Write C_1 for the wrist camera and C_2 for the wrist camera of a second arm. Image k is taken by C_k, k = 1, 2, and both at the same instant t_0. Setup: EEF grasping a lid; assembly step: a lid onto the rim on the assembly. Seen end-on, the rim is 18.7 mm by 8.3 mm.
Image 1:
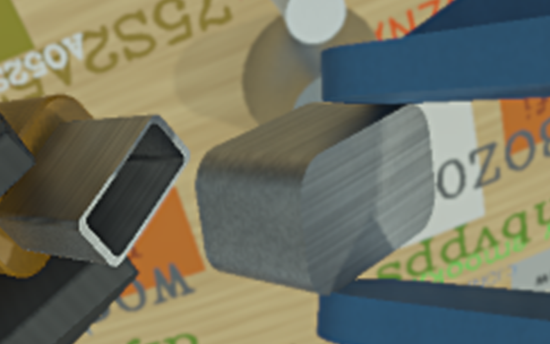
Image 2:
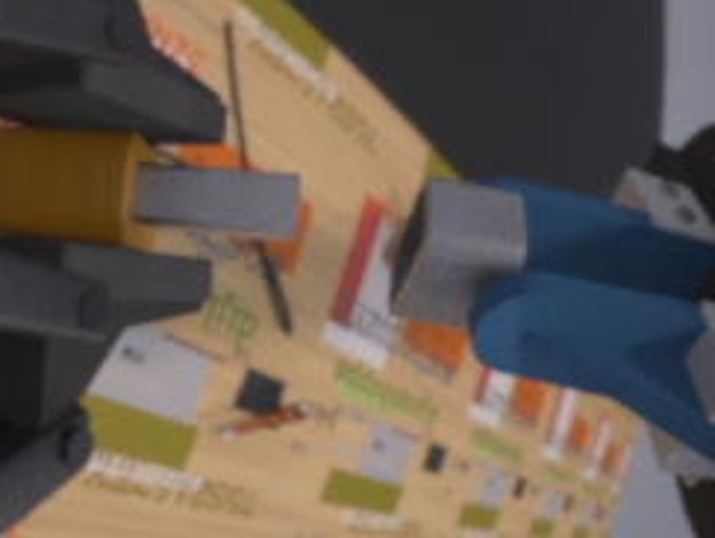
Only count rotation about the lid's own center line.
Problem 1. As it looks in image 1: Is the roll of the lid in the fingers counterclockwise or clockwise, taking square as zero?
Counterclockwise
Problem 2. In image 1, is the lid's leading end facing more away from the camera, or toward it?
Away
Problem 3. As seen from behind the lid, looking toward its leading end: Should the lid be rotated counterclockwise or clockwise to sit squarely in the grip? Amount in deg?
Clockwise, 18°
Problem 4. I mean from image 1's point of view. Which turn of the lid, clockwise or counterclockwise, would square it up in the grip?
Clockwise
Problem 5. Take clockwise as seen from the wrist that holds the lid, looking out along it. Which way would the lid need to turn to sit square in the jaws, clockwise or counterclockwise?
Clockwise
